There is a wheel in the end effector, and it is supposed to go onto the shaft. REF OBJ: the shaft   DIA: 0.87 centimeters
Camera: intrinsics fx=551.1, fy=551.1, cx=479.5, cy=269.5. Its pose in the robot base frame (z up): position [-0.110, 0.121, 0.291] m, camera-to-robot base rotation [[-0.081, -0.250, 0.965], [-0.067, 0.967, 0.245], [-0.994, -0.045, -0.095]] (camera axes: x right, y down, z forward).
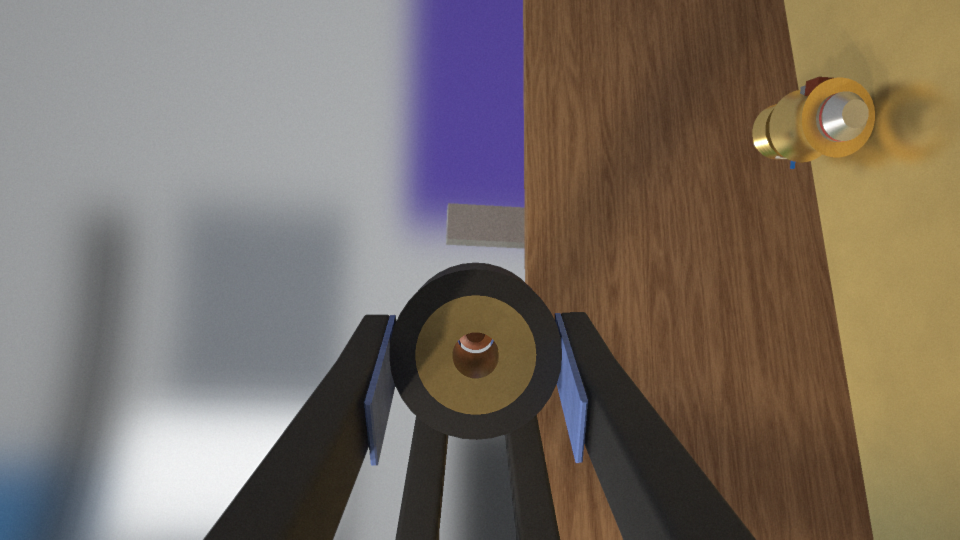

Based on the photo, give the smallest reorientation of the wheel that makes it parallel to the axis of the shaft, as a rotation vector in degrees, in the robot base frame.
[0, 0, 5]
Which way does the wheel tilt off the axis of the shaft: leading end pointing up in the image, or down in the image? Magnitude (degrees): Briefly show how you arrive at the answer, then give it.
Leading end at [475, 333]
20 mm back along its center line: [475, 353]
If it were straight, that would be at [475, 344]
The difference has a component of 9.1 px down in the image
At about 5.12 px/mm, that's 9.1 / 5.12 = 1.8 mm
Its rear end leans asin(1.8 / 20) = 5° that way, so its leading end points up in the image
=> 5° up
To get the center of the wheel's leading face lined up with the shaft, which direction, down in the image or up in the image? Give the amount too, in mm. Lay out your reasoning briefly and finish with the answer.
Leading end at [475, 333], shaft at [475, 332]
Gap along the axis ≈ 2.9 mm
Pushed straight on, it lands at [475, 332]
Its miss has a component of 0.0 px up in the image
Scale that way ≈ 4.22 px/mm
Offset = 0.0 / 4.22 = 0.0 mm
=> 0.0 mm
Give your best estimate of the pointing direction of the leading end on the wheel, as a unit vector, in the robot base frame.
[0.98, 0.17, -0.08]
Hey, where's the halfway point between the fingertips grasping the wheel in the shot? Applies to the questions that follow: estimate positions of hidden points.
[475, 340]
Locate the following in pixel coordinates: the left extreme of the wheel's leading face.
[403, 334]
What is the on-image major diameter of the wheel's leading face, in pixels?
143
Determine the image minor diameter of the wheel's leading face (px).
141
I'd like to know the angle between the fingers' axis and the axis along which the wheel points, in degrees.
19
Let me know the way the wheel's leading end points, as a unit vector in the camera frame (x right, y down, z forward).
[-0.01, -0.08, 1.00]
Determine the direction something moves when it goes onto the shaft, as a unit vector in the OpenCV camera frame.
[-0.01, 0.01, 1.00]
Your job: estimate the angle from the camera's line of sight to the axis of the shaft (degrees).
6
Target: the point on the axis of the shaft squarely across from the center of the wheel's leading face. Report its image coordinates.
[475, 333]
